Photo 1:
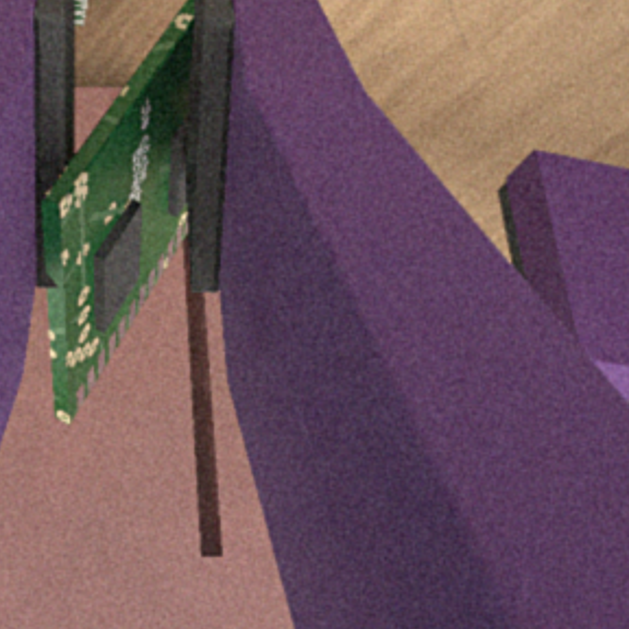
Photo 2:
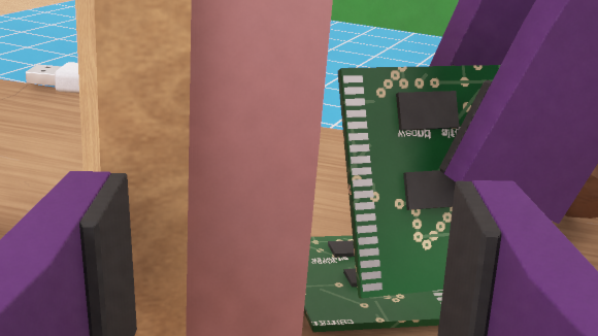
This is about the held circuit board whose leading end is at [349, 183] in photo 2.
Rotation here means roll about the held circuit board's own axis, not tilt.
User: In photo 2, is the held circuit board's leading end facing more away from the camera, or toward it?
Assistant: Toward
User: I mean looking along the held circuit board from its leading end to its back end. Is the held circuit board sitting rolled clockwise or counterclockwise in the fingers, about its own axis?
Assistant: Counterclockwise
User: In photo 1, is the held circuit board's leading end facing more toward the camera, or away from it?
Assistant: Away
